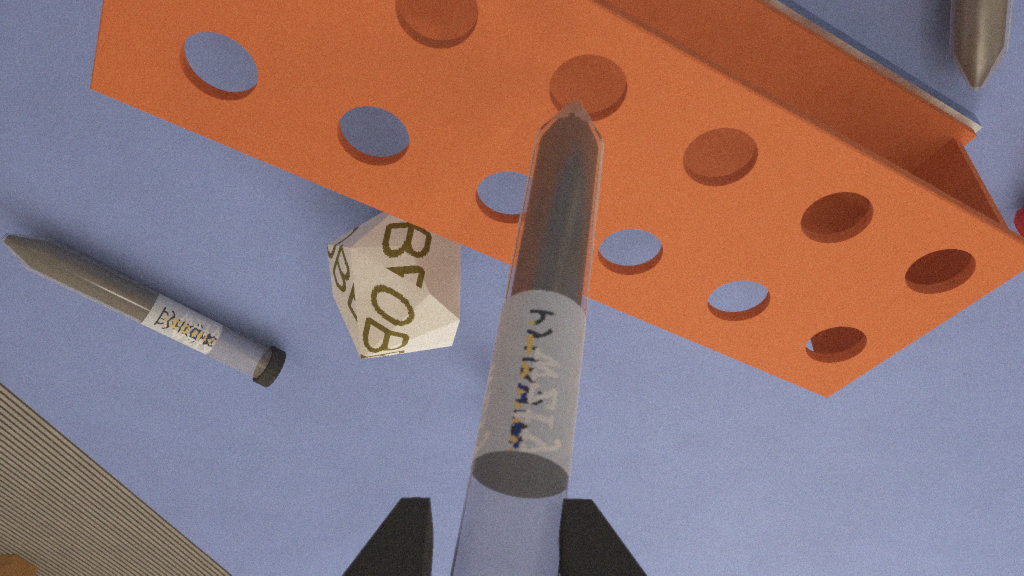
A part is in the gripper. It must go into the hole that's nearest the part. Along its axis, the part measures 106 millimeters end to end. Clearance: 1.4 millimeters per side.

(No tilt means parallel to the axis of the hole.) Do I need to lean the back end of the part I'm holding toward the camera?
Yes.
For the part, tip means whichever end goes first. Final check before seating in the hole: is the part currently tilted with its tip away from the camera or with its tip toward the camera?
It is tilted with its tip 2° toward the camera.
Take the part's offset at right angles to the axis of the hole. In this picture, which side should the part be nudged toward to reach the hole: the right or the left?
It should be nudged toward the right.
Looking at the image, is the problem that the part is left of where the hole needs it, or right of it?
It's left of it.
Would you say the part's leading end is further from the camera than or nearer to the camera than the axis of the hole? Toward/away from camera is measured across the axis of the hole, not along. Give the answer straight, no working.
nearer
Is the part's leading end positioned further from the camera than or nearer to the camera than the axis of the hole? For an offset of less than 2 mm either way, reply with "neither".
neither
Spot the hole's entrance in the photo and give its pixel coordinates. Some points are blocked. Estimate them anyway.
[587, 89]
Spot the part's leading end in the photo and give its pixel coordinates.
[574, 107]
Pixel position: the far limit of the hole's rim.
[587, 121]
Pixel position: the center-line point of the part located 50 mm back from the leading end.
[545, 305]
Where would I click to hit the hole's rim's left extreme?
[549, 90]
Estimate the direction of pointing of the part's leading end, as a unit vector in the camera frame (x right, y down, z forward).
[0.14, -0.76, 0.64]
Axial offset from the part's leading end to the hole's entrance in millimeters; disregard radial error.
7.3 mm
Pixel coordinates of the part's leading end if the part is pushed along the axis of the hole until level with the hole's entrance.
[574, 86]
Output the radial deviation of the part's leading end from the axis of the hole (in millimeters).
2.8 mm
